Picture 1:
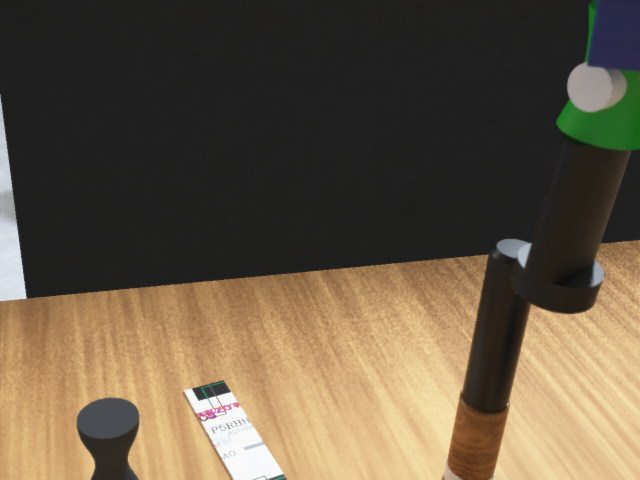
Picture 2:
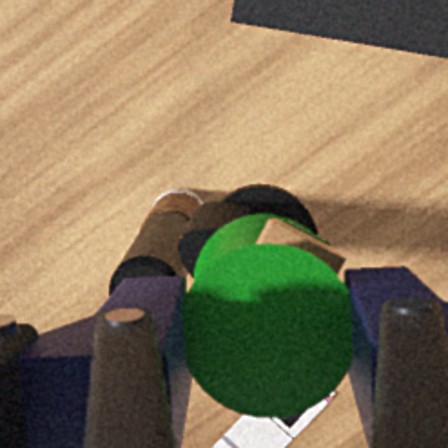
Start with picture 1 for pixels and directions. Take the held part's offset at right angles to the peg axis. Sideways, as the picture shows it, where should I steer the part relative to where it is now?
Further left
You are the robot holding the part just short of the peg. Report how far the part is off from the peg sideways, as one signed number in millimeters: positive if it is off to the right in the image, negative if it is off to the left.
+13 mm
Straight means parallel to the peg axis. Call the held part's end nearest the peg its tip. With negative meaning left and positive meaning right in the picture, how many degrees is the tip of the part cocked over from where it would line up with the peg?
-3°
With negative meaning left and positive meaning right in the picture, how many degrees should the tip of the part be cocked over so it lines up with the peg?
3°
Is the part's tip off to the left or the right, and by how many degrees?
The left, 3°
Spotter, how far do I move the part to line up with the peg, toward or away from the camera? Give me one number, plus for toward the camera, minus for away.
-27 mm
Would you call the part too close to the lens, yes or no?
Yes
